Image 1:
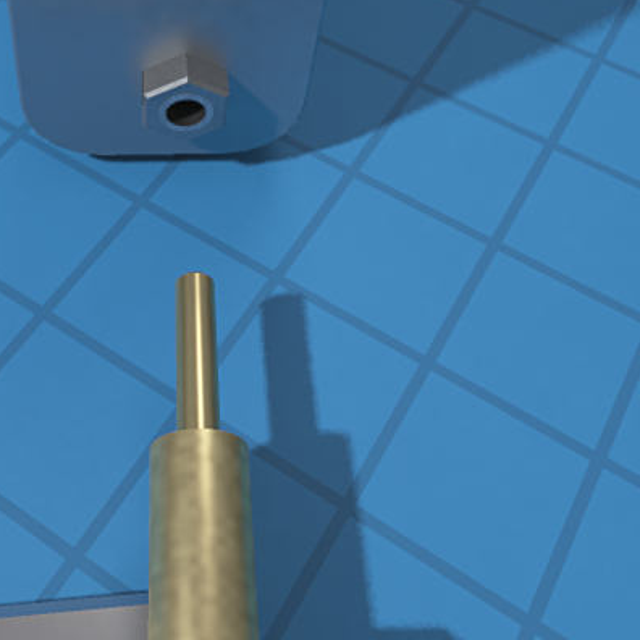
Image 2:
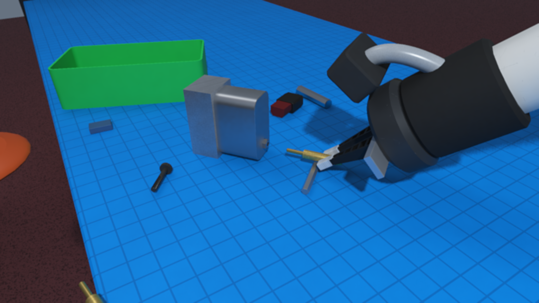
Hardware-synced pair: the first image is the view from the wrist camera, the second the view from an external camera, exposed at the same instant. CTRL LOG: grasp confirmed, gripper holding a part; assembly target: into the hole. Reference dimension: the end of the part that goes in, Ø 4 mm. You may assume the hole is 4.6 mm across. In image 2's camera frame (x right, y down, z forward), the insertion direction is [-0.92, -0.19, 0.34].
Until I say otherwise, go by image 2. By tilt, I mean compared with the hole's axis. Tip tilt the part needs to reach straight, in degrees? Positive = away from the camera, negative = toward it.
-2°
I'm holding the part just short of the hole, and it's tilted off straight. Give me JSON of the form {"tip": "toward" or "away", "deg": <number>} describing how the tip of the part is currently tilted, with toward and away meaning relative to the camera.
{"tip": "away", "deg": 2}
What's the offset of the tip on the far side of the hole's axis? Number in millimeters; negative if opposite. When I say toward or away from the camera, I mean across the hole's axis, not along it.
1.3
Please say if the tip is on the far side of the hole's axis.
yes
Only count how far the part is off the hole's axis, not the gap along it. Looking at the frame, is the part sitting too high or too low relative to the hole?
Too low
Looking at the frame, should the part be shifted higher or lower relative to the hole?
Higher
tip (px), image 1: (194, 278)
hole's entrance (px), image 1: (185, 112)
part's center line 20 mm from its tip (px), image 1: (199, 471)
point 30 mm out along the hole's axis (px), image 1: (202, 352)
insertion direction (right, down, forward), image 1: [-0.04, -0.77, 0.63]
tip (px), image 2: (286, 149)
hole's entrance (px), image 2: (267, 144)
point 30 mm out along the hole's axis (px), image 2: (296, 149)
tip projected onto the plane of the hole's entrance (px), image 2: (267, 146)
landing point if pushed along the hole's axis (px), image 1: (184, 126)
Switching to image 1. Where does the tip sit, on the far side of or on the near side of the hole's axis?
far side
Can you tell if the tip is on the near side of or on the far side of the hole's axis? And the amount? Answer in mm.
far side, 2.3 mm
